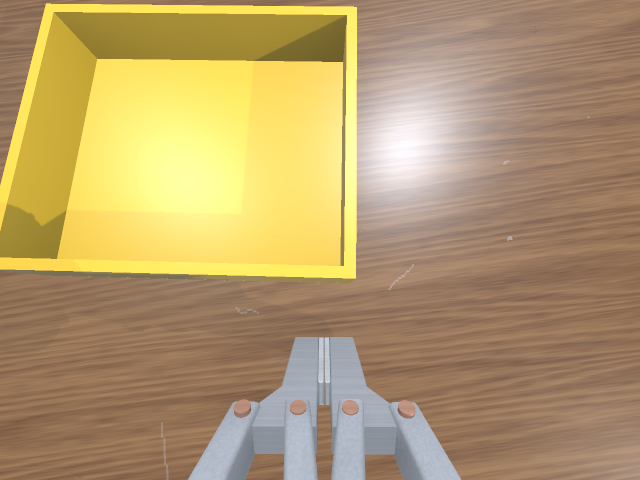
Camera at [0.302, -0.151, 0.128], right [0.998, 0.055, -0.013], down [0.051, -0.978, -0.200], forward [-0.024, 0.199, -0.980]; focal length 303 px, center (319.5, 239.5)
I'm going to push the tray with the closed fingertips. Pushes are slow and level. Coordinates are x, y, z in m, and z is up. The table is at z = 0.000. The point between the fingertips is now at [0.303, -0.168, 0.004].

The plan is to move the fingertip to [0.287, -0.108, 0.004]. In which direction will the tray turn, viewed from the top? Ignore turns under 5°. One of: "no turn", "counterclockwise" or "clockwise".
counterclockwise
